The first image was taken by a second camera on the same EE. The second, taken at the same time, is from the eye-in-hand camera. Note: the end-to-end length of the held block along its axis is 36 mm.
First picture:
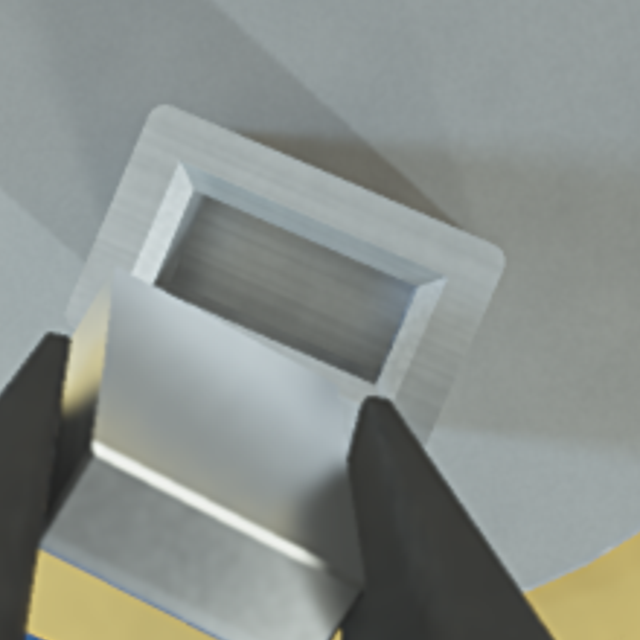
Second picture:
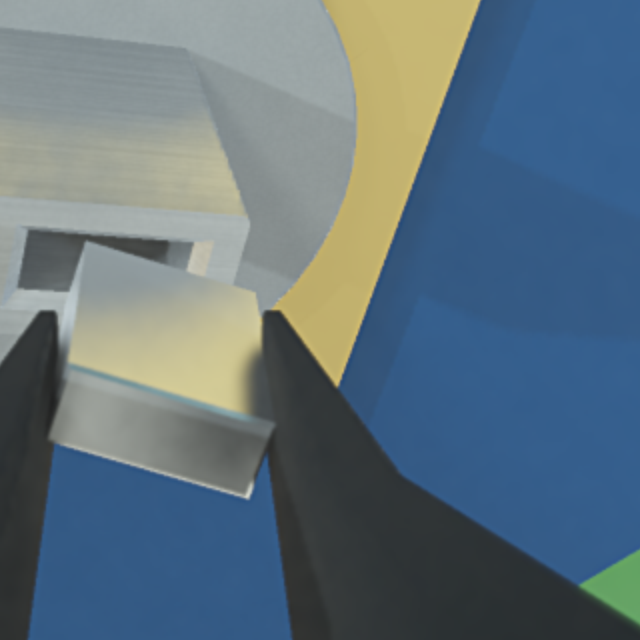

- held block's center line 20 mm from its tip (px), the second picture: (160, 366)
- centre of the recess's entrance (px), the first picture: (283, 287)
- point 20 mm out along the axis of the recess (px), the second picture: (127, 374)
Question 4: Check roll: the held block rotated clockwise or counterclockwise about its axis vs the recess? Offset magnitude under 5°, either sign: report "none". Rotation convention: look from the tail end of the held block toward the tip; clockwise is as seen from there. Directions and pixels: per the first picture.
clockwise
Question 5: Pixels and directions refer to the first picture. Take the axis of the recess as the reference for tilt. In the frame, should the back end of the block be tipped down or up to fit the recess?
up
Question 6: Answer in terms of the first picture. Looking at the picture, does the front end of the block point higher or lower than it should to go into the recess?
higher
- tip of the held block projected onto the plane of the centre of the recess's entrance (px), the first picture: (216, 354)
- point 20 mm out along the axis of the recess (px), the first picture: (270, 295)
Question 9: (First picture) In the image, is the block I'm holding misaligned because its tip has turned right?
No
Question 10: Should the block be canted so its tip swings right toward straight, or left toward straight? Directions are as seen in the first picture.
Right
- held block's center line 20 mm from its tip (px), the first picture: (200, 468)
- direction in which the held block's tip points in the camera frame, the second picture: [0.00, -0.34, 0.94]
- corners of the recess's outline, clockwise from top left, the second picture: (29, 238), (196, 251), (181, 308), (17, 298)
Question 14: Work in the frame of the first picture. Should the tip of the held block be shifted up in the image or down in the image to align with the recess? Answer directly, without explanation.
up
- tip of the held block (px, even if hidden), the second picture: (160, 297)
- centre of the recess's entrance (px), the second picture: (107, 274)
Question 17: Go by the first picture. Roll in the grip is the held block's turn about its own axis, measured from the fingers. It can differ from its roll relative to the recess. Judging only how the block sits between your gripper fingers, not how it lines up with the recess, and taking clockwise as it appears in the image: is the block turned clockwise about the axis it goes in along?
Yes
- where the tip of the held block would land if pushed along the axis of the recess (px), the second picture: (142, 227)
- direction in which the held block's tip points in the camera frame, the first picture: [0.00, -0.34, 0.94]
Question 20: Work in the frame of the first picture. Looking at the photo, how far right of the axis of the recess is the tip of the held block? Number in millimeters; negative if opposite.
-6.1
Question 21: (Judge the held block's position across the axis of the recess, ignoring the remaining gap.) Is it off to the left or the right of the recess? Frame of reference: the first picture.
left
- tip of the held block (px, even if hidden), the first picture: (201, 366)
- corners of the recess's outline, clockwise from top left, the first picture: (191, 189), (419, 287), (375, 387), (148, 287)
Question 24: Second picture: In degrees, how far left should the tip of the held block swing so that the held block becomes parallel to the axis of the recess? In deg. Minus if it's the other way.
6
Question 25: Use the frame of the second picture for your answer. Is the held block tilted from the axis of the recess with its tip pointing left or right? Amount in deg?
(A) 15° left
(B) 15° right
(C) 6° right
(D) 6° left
C
